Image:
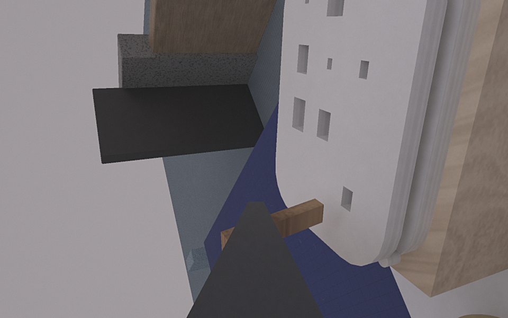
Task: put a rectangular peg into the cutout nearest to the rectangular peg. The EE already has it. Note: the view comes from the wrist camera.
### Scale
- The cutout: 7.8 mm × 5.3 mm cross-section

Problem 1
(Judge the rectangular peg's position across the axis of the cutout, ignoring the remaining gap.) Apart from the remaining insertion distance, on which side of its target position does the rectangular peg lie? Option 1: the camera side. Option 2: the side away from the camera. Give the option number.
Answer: 2

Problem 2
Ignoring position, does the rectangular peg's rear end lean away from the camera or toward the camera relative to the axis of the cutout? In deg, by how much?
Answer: Toward, 3°

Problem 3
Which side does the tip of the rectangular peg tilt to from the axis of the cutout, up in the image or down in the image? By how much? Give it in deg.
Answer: Up, 7°
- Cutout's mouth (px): (346,198)
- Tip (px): (318,210)
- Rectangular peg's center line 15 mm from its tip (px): (282,223)
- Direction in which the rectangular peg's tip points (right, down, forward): [0.86, -0.23, 0.45]
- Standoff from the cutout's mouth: 11.5 mm
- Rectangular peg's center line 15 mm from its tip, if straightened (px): (280,218)
